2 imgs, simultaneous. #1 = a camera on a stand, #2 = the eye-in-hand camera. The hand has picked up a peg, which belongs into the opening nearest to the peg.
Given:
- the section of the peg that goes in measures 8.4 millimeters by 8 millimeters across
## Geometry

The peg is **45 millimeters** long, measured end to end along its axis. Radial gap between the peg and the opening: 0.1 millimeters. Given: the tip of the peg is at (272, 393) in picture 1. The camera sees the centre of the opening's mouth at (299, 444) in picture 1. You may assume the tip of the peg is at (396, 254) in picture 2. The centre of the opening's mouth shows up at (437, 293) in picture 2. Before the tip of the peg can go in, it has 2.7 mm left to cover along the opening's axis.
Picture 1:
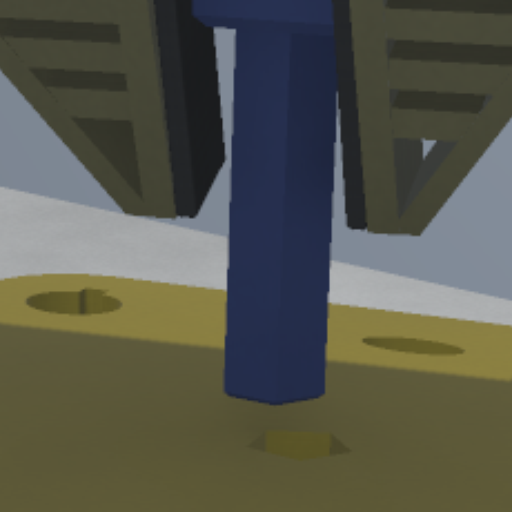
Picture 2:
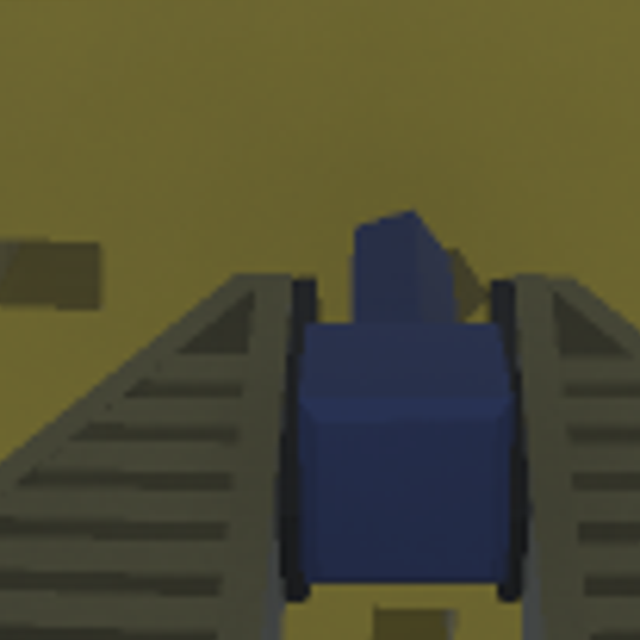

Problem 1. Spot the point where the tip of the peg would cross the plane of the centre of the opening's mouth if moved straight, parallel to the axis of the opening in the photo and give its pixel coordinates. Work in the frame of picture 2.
(395, 244)
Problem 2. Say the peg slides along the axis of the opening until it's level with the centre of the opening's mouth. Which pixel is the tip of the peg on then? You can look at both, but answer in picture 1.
(271, 425)
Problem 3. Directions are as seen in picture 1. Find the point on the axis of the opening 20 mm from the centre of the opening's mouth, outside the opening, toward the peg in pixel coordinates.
(311, 204)
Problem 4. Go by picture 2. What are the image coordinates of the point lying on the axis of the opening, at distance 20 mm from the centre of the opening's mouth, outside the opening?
(450, 389)
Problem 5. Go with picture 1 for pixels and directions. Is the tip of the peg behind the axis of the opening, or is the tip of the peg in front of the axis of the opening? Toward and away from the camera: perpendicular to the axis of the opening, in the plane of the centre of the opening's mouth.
Behind
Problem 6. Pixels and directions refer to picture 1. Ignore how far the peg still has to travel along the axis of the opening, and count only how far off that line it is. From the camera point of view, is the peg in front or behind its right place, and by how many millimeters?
Behind, 5 mm
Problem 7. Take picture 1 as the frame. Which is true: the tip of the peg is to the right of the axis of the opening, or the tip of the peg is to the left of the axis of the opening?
Left
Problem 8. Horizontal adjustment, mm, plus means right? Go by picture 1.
2 mm
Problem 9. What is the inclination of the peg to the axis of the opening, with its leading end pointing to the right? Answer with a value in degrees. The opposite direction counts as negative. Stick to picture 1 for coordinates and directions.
0.6
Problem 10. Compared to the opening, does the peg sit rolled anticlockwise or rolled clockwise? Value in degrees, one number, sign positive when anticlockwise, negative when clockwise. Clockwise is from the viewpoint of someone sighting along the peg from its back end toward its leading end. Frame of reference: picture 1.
3.2
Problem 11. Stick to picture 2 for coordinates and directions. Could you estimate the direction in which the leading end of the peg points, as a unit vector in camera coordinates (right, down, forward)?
[-0.04, -0.30, 0.95]
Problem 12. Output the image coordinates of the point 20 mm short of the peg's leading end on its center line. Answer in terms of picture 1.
(282, 156)
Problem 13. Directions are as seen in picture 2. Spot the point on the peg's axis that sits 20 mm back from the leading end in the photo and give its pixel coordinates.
(399, 343)
